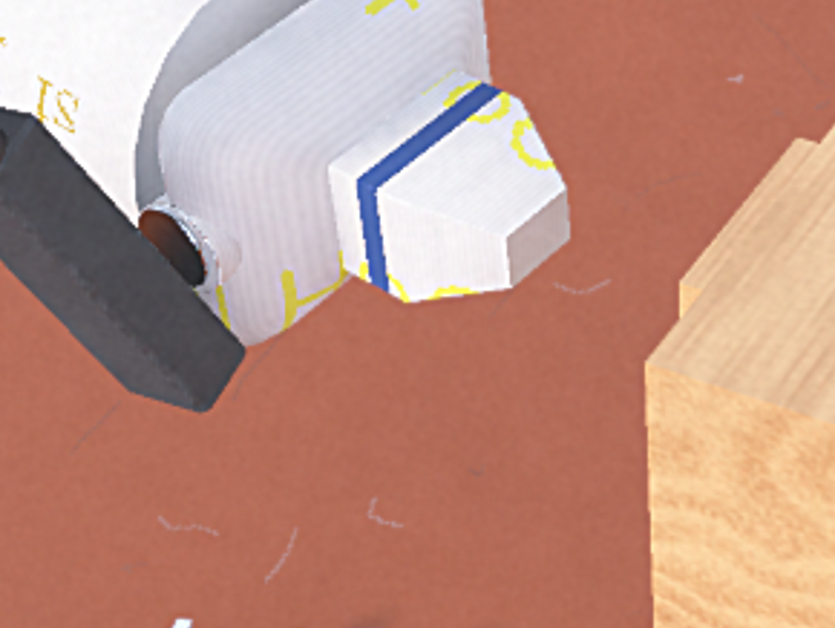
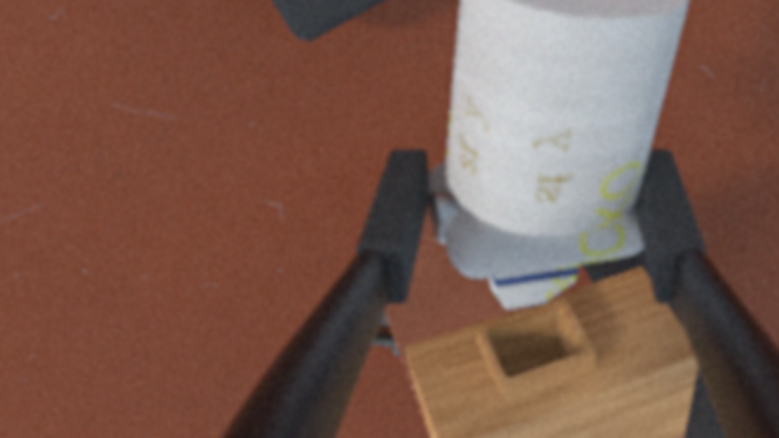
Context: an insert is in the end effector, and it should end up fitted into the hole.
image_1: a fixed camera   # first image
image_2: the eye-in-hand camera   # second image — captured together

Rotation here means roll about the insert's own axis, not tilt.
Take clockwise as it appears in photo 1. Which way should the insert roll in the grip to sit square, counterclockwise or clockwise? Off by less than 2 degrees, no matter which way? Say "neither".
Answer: counterclockwise
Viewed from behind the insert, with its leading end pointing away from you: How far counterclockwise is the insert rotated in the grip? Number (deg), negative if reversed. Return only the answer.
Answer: 18.5
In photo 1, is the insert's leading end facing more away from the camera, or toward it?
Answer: toward
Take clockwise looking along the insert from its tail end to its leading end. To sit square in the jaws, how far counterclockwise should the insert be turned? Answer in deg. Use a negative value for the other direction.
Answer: -18.5
